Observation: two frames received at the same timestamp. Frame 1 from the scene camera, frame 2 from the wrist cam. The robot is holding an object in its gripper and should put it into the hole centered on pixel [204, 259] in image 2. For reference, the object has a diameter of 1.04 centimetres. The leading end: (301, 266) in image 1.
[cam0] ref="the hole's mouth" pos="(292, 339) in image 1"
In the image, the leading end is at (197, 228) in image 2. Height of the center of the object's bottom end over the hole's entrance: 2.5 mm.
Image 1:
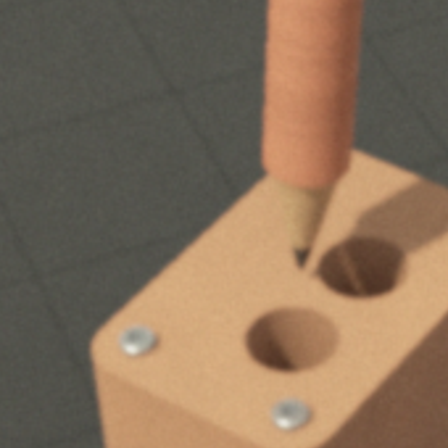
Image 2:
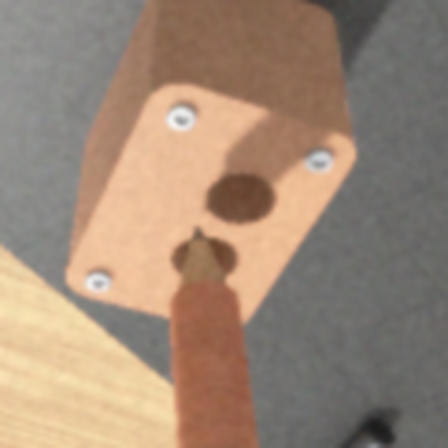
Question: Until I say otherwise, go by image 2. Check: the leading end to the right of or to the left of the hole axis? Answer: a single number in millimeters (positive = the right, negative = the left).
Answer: -1.3

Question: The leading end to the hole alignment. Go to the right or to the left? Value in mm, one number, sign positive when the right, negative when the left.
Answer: +1.3

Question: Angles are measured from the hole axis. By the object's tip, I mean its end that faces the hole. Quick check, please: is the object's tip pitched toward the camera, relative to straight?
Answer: No

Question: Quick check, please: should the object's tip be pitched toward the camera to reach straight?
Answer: Yes

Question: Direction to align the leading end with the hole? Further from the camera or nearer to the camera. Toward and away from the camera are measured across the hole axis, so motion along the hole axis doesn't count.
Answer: Further

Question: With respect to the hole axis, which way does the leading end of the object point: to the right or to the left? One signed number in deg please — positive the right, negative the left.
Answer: -4
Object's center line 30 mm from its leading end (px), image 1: (312, 66)
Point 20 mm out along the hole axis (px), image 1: (284, 213)
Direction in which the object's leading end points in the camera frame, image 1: [-0.03, 0.74, 0.67]
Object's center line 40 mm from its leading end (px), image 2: (216, 440)
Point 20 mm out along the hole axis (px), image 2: (203, 356)
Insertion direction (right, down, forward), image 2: [-0.02, -0.65, 0.76]
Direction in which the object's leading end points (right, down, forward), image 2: [-0.10, -0.61, 0.79]
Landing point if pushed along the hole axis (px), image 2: (197, 217)
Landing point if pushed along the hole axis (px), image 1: (301, 281)

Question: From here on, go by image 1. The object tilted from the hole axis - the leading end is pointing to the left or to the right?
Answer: Left

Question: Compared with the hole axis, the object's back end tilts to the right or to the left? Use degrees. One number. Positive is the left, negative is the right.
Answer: -5
